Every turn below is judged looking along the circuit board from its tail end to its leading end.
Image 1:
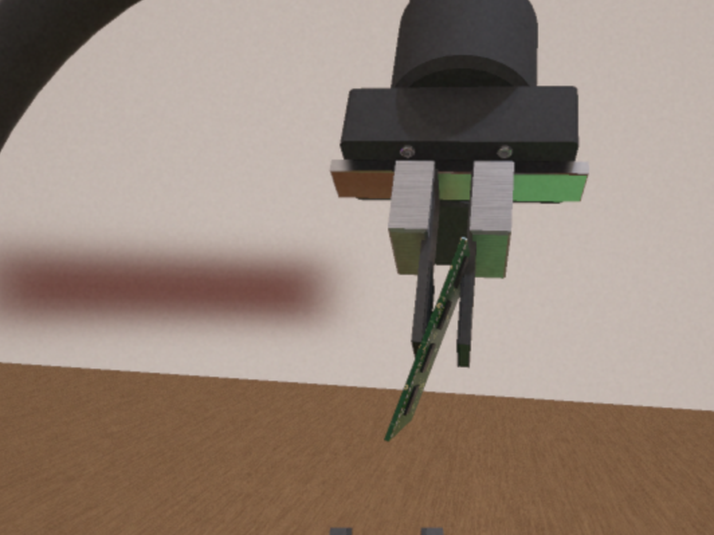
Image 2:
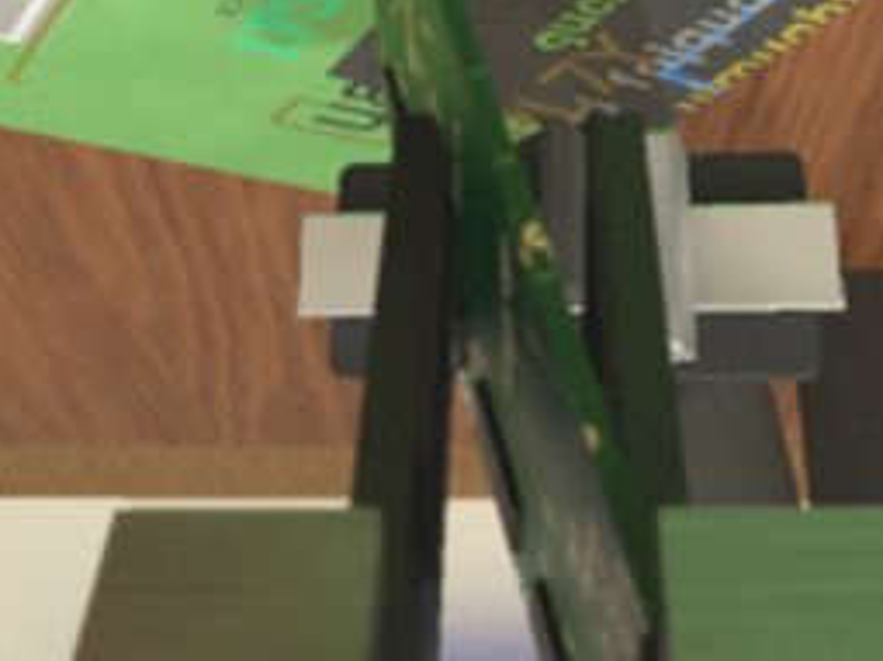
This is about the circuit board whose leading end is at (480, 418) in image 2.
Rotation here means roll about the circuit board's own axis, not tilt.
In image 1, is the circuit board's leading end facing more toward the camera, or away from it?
toward
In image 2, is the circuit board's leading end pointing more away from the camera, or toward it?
away
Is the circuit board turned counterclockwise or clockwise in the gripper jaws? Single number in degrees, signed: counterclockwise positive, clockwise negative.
18
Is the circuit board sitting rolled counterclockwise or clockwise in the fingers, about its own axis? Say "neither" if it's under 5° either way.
counterclockwise
